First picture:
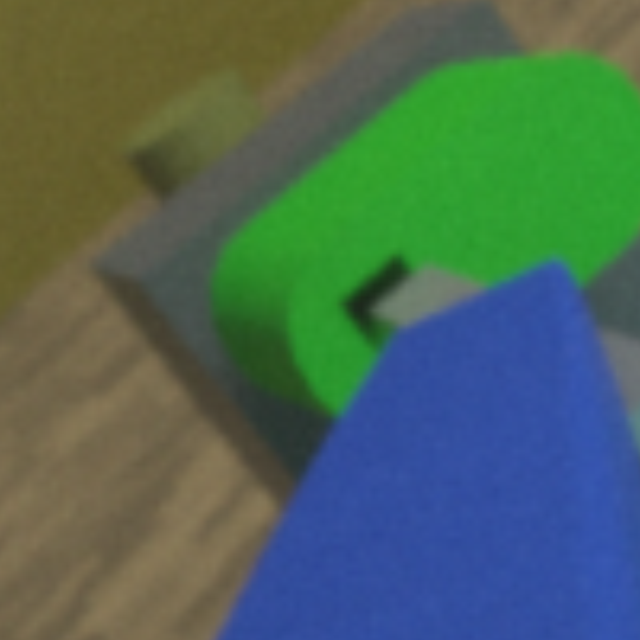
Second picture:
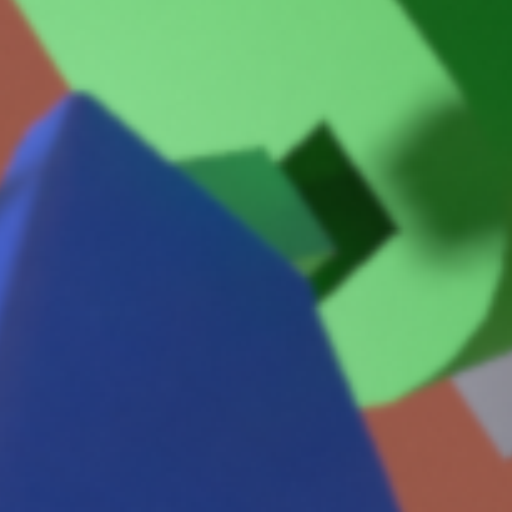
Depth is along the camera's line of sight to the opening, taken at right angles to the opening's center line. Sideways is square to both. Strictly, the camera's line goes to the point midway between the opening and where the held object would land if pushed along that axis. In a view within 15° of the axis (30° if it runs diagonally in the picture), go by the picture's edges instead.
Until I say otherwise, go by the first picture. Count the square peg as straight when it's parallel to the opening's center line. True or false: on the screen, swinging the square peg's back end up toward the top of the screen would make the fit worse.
False

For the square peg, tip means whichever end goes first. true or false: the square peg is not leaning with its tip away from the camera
true

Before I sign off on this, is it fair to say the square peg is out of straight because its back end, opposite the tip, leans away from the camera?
Yes

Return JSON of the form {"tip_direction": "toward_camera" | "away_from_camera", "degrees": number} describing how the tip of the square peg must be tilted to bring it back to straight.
{"tip_direction": "away_from_camera", "degrees": 4}
